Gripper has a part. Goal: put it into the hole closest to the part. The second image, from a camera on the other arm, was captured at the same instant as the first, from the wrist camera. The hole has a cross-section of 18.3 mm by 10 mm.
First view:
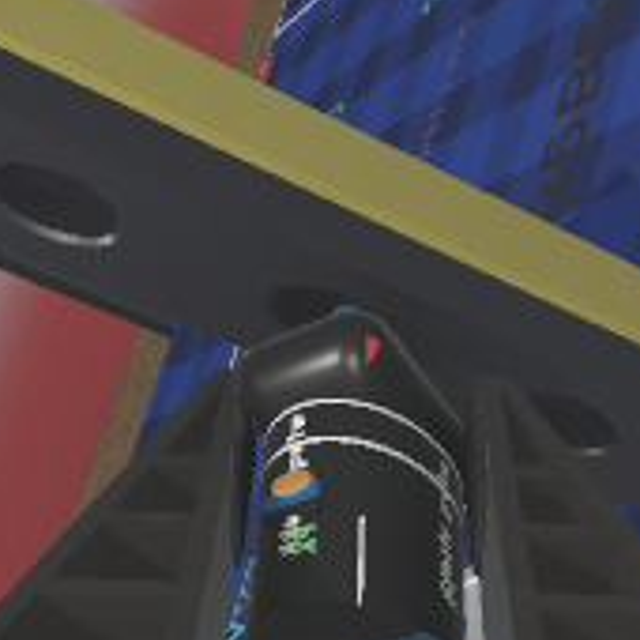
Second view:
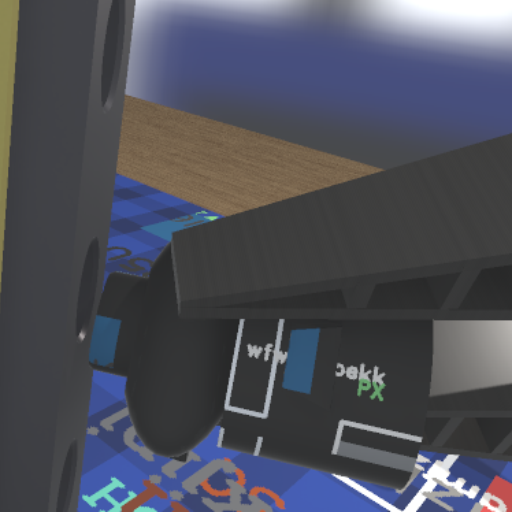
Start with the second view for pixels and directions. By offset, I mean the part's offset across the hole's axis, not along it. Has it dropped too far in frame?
Yes
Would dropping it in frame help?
No
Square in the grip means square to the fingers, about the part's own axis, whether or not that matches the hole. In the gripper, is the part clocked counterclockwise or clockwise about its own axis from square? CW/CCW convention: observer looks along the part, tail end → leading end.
counterclockwise
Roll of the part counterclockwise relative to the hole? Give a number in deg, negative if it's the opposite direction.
-30
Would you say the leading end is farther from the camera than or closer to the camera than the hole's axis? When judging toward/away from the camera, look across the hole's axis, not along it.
farther
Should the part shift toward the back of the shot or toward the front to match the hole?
Toward the front
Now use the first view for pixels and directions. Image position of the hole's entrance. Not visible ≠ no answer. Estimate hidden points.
x=328, y=322
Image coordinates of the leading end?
x=368, y=344
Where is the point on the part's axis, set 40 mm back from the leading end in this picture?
x=361, y=578
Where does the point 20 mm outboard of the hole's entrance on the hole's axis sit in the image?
x=322, y=430
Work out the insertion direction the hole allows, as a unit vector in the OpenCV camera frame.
[0.03, -0.76, 0.65]
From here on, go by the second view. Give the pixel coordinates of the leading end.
x=100, y=318
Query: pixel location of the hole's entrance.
x=87, y=290
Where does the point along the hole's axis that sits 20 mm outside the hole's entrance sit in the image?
x=200, y=314
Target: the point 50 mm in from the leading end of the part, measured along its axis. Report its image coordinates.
x=387, y=380
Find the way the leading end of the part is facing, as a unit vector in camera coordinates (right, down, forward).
[-0.97, -0.18, 0.14]
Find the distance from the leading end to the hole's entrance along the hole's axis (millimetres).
2.5 mm
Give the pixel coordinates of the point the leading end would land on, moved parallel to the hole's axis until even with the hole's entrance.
x=87, y=315
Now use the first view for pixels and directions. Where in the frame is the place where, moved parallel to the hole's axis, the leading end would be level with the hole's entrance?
x=368, y=331
